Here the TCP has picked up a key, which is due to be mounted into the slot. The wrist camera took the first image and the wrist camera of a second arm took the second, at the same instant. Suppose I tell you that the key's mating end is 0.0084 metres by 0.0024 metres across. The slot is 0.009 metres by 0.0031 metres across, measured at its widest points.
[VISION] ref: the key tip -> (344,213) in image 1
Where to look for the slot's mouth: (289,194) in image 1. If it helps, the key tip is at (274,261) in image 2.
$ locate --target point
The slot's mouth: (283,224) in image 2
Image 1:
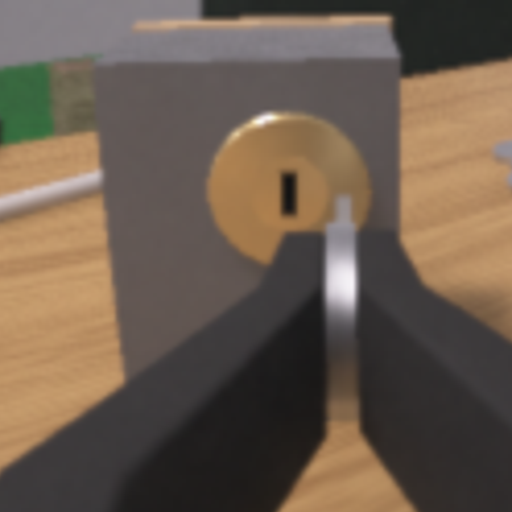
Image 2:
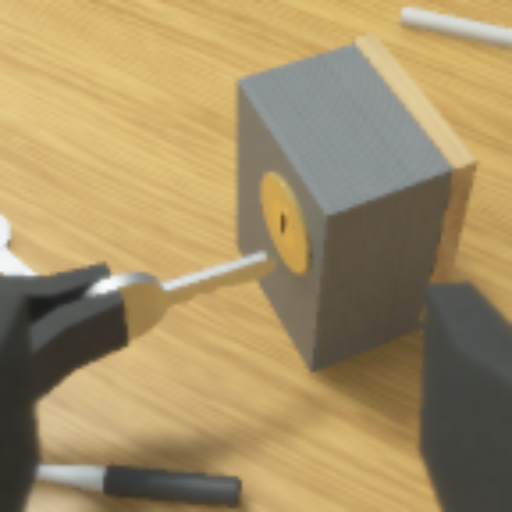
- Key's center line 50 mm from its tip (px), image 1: (342,340)
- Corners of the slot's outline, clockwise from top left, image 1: (279,170), (296,170), (298,217), (281,217)
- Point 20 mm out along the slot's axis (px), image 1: (283,234)
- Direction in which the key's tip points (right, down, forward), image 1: [0.01, -0.15, 0.99]
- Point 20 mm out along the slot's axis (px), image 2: (217,247)
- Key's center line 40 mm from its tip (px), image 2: (136,305)
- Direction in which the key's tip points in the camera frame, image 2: [0.92, -0.25, 0.31]
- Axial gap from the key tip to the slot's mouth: 7 mm
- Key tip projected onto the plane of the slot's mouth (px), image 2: (298,252)
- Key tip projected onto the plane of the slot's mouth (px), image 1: (343,199)

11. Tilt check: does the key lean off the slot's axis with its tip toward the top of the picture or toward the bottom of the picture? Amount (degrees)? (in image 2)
Down, 2°

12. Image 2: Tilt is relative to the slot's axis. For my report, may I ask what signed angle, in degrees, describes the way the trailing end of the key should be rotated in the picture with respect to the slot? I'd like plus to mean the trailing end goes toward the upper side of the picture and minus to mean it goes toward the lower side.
-2°

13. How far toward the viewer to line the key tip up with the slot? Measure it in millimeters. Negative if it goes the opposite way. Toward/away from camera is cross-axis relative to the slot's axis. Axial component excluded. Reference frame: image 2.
-5

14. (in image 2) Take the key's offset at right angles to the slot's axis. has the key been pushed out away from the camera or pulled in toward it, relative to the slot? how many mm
pulled in toward the camera, 5 mm
